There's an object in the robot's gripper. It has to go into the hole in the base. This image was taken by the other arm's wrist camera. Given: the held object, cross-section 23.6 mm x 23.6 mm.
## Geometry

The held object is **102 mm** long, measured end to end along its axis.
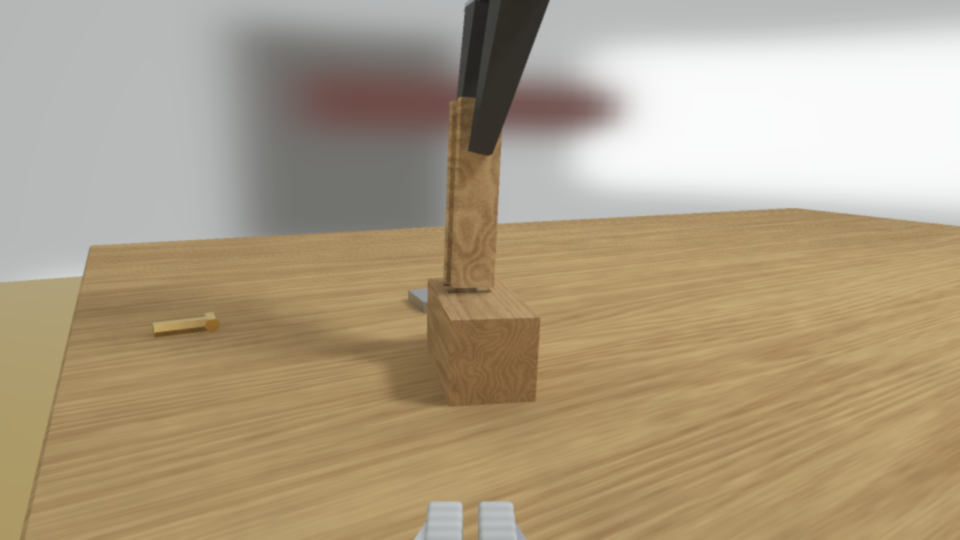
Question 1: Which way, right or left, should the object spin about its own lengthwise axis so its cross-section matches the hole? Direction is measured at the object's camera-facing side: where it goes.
Left
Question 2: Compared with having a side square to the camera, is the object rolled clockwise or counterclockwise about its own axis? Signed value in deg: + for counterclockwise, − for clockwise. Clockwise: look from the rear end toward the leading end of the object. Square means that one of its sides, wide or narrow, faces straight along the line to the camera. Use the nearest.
17
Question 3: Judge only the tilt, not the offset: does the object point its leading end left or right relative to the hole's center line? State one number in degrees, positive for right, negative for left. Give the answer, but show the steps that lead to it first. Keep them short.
Leading end at (468, 283)
50 mm back along its center line: (471, 196)
If it were straight, that would be at (470, 196)
The difference has a component of 1.2 px right
At about 1.78 px/mm, that's 1.2 / 1.78 = 0.7 mm
Its rear end leans asin(0.7 / 50) = 1° that way, so its leading end points left
So: -1
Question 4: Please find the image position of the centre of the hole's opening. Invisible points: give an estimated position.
(465, 287)
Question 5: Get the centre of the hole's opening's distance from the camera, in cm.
33.7 cm
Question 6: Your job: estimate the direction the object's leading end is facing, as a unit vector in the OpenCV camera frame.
[-0.04, 0.99, 0.16]
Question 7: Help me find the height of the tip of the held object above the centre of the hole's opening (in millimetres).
3.9 mm
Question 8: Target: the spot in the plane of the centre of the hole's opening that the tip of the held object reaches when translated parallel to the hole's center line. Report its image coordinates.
(467, 290)
